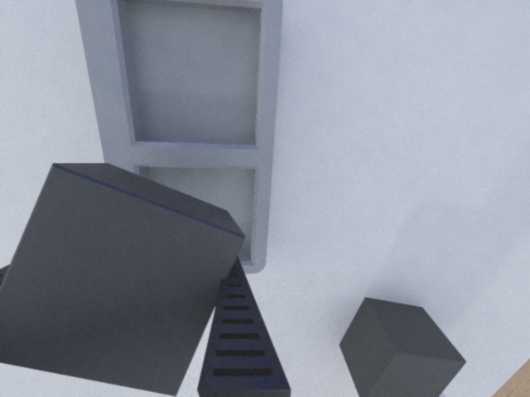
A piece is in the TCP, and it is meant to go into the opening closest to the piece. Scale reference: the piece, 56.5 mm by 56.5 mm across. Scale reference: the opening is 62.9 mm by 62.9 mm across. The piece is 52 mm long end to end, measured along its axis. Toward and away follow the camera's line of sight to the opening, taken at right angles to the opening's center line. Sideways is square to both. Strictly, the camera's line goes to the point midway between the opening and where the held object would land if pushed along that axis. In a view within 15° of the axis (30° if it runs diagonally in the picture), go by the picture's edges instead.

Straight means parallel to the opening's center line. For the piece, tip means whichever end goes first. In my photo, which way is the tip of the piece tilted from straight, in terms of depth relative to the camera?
Away from the camera
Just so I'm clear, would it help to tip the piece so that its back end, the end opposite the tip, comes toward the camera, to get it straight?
No
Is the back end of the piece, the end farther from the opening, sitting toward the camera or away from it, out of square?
Toward the camera
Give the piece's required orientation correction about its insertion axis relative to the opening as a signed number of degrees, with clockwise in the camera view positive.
-24°
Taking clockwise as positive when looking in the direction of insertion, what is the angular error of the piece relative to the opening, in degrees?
24°
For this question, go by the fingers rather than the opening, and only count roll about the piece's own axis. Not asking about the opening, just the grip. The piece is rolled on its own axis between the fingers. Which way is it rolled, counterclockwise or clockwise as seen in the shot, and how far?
Clockwise, 24°
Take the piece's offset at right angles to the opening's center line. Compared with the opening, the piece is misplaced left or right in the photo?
Left
